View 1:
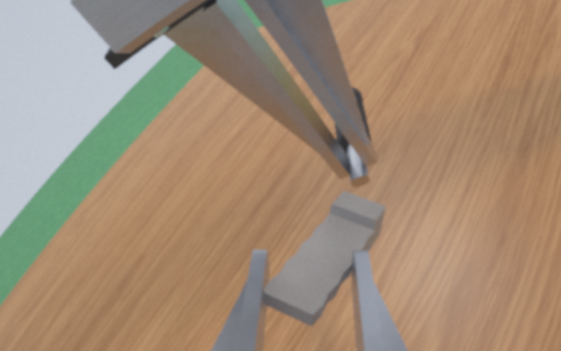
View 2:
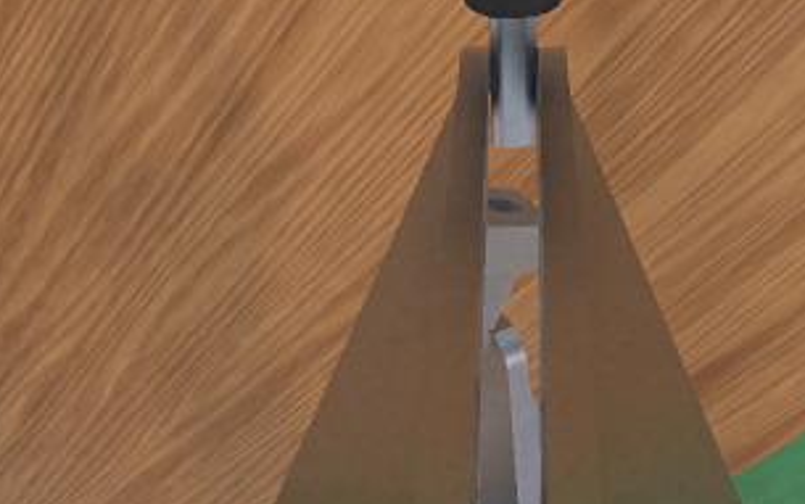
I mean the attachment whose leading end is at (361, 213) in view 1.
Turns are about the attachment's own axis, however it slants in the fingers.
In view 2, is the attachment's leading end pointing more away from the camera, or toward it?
toward

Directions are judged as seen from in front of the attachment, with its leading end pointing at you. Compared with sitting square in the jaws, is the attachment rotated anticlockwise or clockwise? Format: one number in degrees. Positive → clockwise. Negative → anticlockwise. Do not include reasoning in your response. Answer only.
-6

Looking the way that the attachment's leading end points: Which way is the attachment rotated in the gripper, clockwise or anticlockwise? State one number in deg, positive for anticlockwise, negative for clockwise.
-6

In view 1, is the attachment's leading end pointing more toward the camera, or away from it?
away
